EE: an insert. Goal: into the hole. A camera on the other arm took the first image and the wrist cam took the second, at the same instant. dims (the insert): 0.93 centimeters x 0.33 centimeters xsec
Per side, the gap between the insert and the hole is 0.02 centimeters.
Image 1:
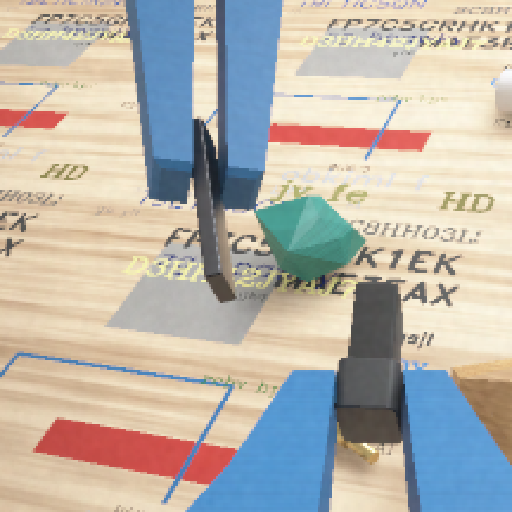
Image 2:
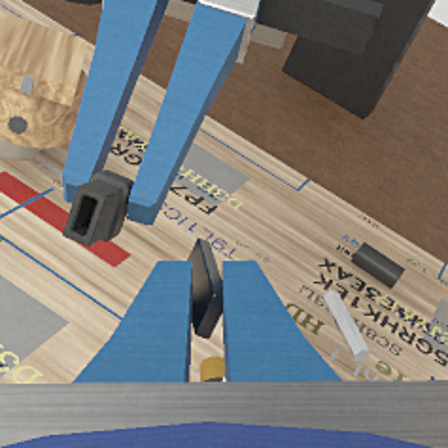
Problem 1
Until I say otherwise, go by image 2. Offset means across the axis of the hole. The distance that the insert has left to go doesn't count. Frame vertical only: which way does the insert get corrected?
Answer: Toward the top
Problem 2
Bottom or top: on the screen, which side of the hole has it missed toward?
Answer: bottom
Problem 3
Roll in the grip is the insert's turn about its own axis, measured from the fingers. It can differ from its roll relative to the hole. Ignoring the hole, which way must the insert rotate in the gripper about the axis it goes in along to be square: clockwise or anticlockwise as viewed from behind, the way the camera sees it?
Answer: anticlockwise
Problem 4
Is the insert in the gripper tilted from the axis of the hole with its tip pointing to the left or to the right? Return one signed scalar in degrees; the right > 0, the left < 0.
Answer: -13.5
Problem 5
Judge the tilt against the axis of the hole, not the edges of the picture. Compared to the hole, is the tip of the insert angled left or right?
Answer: Left.
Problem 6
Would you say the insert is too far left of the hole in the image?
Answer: No
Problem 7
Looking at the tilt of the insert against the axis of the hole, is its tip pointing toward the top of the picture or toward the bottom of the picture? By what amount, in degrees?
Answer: Up, 7.2°
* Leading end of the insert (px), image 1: (220, 289)
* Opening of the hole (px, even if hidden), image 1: (380, 300)
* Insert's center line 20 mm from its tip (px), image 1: (209, 201)
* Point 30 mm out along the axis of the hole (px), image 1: (393, 161)
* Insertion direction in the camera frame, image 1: [-0.09, 0.92, -0.39]
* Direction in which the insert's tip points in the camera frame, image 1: [0.18, 0.88, -0.44]
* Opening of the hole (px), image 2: (84, 216)
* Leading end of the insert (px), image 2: (196, 256)
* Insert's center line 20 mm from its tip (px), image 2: (203, 286)
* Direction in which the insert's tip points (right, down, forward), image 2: [-0.11, -0.37, 0.92]
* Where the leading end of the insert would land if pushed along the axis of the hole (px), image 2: (196, 256)
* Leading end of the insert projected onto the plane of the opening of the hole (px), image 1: (220, 291)
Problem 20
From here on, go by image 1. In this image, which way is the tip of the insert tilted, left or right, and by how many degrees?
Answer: Right, 14.4 degrees
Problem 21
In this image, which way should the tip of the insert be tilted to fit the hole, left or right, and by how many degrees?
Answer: Left, 14.4 degrees
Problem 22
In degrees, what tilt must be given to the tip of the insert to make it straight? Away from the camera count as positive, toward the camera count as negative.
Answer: +5.3°
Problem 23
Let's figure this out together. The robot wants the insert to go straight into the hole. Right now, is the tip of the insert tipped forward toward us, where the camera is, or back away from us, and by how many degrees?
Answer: Forward toward us, 5.3 degrees.
